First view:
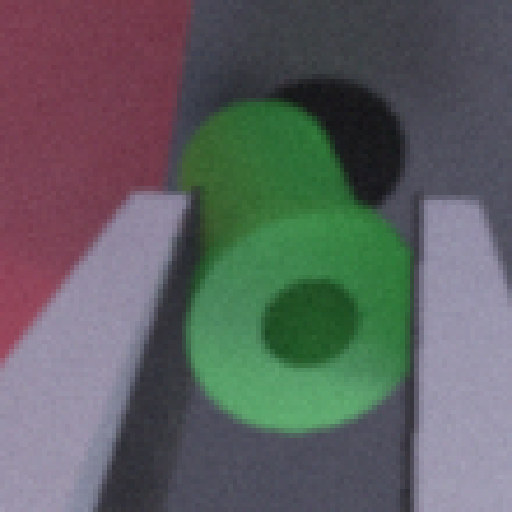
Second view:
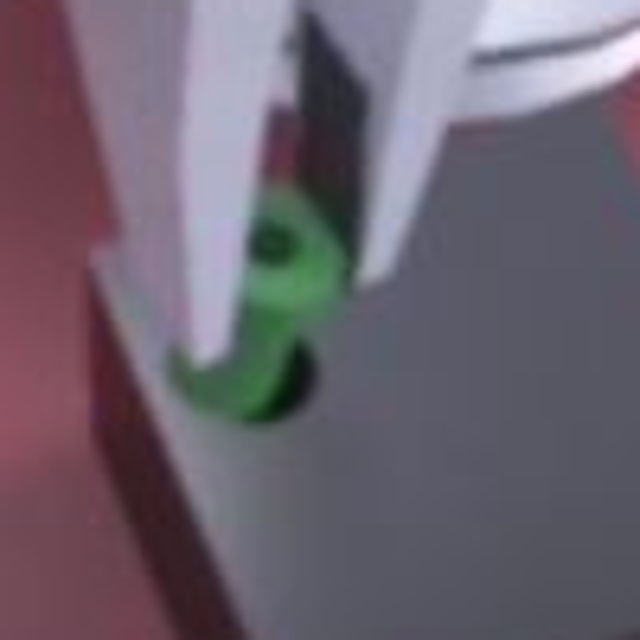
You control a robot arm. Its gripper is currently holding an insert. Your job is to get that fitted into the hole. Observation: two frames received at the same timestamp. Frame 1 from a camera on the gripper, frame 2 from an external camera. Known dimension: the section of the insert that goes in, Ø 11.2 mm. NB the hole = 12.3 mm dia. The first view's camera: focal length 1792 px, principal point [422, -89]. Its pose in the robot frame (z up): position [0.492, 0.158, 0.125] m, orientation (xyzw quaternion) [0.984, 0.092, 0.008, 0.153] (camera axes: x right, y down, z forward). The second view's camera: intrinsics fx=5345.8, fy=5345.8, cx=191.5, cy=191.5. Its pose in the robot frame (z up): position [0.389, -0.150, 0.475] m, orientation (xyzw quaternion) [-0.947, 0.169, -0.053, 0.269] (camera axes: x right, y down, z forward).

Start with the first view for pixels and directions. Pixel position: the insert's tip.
[255, 172]

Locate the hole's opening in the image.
[325, 151]

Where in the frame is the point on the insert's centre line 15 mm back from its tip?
[292, 273]

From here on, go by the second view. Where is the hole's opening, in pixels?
[258, 372]

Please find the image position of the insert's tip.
[217, 372]

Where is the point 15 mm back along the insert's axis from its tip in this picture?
[254, 283]

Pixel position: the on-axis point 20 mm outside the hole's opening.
[263, 271]

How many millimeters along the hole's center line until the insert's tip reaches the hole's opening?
4.0 mm

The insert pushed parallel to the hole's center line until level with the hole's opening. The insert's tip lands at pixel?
[217, 392]

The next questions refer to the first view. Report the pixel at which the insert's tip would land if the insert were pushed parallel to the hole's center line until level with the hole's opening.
[261, 148]

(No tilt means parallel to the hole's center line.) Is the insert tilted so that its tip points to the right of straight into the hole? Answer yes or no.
no

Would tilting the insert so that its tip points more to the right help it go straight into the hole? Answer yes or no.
yes
